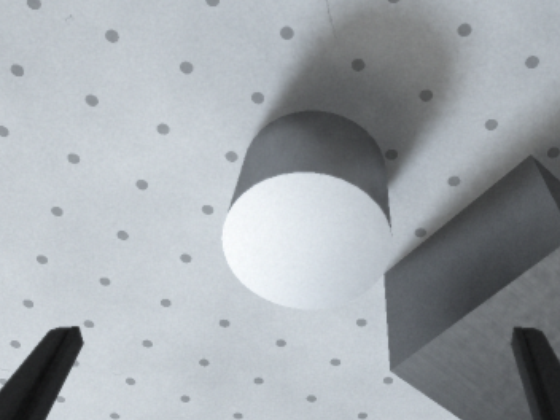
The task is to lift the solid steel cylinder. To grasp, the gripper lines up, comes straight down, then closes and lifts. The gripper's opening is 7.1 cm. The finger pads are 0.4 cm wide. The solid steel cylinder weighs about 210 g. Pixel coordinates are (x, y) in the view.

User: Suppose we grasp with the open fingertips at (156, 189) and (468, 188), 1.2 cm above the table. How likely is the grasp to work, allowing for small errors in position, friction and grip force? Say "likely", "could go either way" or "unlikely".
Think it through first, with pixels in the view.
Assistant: Way in: clear.
The fingers overlap it by 1.6 cm from their tips.
Width at the pads: 3.4 cm
Once gripped, the pads press on it about 5° from head-on.
Weight: about 210 g
Center of mass: (311, 206), 0.4 cm horizontally from the middle of where it's gripped
The pads can hold that.
Answer: likely
